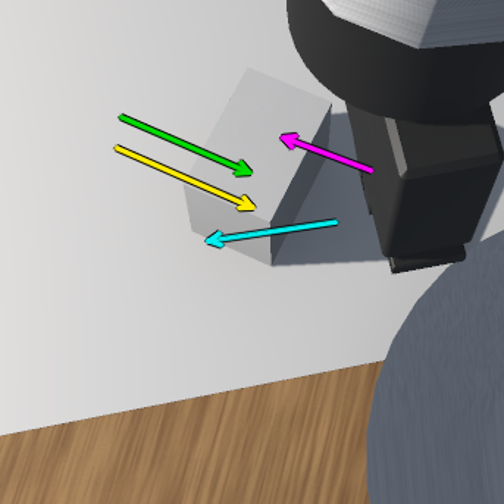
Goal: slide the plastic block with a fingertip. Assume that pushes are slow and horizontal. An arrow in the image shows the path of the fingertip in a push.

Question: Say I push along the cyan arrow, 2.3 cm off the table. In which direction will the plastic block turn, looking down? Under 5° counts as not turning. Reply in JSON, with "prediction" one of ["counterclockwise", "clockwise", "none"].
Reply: {"prediction": "clockwise"}
